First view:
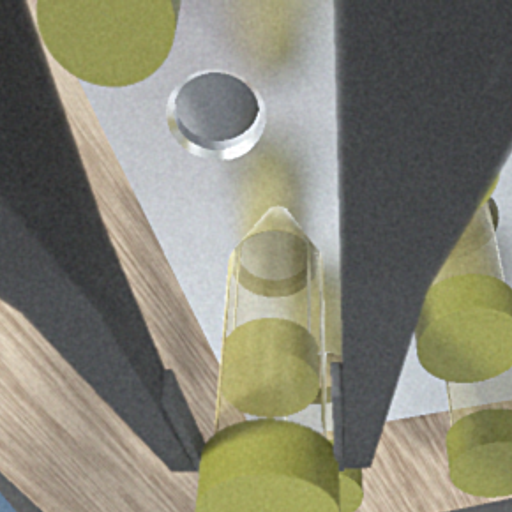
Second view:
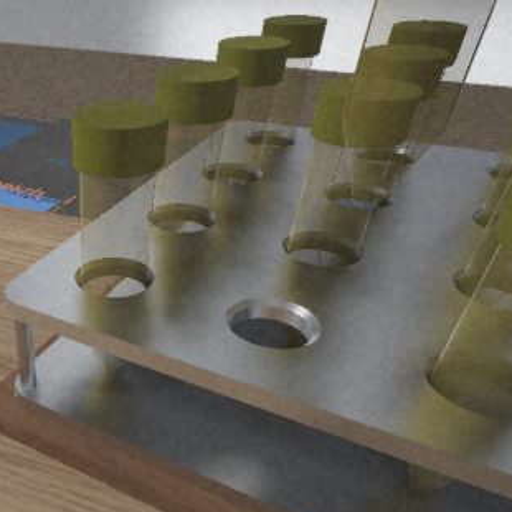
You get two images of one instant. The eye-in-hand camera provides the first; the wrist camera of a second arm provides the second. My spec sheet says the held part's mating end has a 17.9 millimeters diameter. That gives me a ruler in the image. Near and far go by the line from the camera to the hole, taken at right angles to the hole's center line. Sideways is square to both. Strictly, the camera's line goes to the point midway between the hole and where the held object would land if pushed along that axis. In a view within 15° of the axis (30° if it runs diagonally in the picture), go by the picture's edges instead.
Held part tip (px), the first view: (277, 215)
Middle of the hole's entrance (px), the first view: (215, 116)
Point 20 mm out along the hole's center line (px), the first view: (209, 171)
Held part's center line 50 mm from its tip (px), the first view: (271, 403)
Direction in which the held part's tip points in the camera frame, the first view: [0.08, -0.76, 0.64]
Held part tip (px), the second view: (364, 203)
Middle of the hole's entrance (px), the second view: (272, 321)
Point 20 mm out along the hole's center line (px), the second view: (293, 242)
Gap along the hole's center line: 26.3 mm
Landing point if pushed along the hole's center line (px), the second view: (328, 310)
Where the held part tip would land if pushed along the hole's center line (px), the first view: (280, 140)
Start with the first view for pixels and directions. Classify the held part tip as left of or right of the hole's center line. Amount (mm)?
Right, 14.1 mm
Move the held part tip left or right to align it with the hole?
Left
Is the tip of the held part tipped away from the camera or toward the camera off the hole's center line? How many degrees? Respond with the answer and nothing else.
0°
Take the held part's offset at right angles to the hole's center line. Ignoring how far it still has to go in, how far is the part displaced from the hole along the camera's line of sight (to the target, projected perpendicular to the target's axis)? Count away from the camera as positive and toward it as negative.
+4.8 mm
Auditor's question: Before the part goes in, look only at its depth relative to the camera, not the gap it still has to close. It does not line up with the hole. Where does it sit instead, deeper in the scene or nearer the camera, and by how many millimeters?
Deeper in the scene, 4.8 mm
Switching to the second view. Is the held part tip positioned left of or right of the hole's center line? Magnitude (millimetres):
Right, 11.2 mm
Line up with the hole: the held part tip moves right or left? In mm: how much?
Left, 11.2 mm
